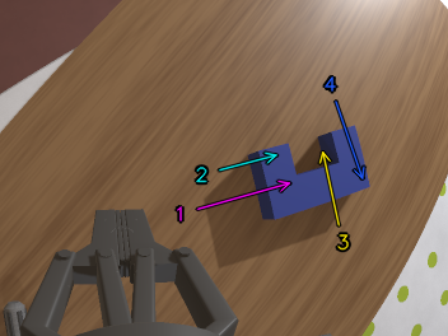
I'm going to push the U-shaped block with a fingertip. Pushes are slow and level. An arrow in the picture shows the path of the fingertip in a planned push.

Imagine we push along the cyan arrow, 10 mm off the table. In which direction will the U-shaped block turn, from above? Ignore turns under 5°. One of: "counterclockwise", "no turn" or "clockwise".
clockwise
